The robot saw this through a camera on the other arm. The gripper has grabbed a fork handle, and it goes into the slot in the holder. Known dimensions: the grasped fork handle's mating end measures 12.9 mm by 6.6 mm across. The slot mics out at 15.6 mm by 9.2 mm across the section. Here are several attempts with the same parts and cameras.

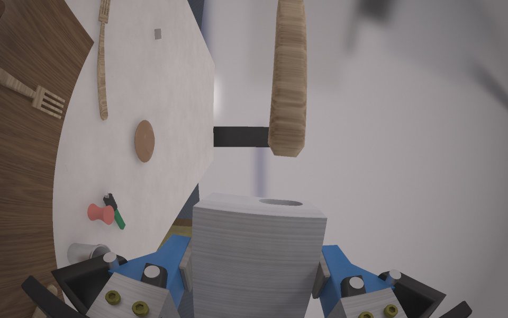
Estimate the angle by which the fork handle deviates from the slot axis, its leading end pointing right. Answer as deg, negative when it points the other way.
0
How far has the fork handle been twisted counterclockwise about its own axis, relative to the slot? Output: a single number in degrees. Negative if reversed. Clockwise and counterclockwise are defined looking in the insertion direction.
0
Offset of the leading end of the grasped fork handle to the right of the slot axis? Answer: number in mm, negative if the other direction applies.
0.0
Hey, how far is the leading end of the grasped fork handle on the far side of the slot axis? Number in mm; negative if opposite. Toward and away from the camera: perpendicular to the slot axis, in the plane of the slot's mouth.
0.0
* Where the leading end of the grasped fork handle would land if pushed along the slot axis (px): [280, 202]

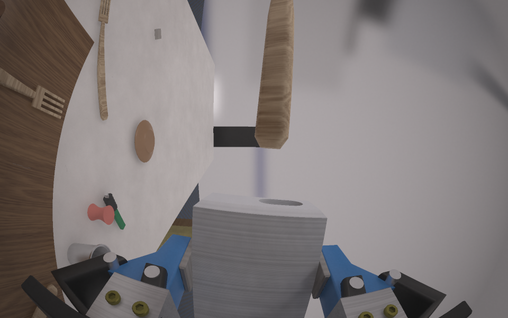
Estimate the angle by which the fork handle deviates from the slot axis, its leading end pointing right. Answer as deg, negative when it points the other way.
-1
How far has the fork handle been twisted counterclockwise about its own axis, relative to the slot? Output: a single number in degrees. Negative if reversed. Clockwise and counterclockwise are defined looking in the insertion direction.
-26
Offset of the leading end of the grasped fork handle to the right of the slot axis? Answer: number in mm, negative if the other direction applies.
-5.7
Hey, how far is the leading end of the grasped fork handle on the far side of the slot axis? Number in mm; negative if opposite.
3.4
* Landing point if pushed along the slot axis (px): [265, 199]
